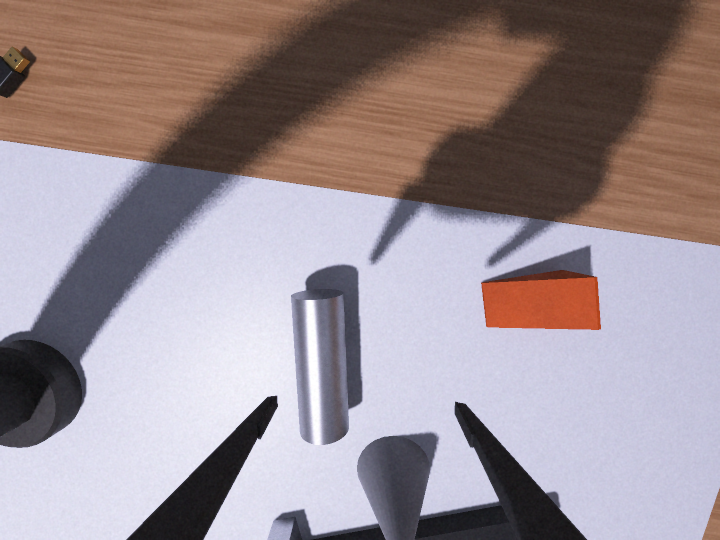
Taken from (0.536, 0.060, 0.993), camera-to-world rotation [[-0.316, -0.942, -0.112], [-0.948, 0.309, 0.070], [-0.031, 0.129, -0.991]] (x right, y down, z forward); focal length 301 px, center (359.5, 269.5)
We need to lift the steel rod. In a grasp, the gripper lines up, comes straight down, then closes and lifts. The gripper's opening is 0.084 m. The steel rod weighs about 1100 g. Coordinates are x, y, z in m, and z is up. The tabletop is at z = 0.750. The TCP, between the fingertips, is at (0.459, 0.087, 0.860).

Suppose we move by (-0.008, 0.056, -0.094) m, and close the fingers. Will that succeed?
Yes.
